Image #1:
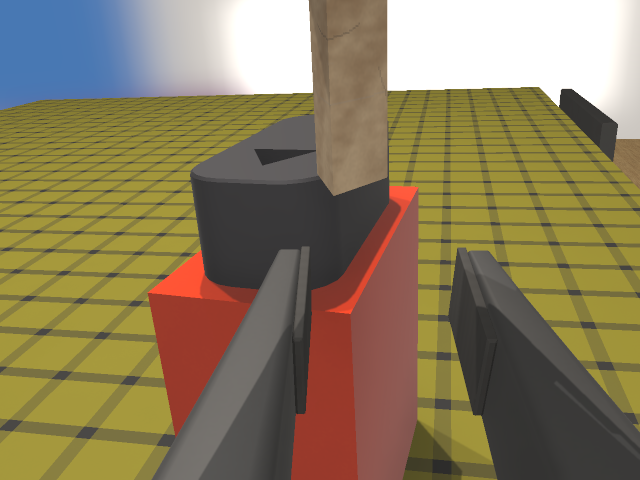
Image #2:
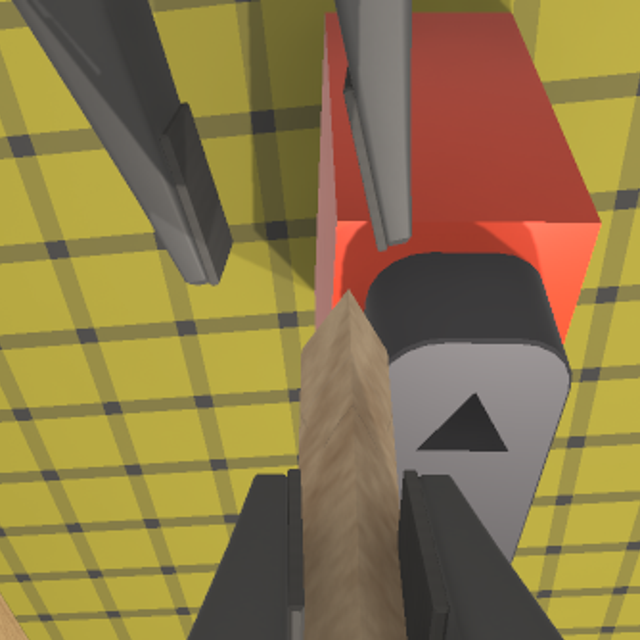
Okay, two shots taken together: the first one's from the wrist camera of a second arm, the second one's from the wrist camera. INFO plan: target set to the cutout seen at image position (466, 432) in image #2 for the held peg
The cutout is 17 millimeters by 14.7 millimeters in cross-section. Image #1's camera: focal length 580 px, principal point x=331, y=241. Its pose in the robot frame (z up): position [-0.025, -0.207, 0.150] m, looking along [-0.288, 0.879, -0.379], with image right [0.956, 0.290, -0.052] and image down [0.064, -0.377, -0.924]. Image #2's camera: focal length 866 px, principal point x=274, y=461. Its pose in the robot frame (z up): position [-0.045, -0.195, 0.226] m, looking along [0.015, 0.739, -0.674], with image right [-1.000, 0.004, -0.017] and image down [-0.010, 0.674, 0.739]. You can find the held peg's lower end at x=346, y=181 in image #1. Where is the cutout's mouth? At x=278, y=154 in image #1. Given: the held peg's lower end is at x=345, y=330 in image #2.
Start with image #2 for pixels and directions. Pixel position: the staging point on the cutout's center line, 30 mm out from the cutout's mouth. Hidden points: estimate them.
x=491, y=571

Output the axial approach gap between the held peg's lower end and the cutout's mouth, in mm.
1

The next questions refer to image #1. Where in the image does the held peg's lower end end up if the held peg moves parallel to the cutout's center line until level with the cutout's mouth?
x=346, y=188

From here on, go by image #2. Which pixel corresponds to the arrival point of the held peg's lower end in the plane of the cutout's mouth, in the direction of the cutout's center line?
x=345, y=325

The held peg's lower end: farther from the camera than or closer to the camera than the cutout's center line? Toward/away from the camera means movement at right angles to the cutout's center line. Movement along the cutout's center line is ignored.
closer

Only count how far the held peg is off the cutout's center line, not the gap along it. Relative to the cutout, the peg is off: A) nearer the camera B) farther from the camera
A

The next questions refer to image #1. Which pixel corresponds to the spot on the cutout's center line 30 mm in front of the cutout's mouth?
x=266, y=16

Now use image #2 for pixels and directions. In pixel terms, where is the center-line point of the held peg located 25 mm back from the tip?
x=349, y=444

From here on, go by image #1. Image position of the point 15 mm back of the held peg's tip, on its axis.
x=343, y=99

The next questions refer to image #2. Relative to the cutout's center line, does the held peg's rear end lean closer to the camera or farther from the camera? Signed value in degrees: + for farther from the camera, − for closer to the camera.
-1

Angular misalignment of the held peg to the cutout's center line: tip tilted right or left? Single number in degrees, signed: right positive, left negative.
+1
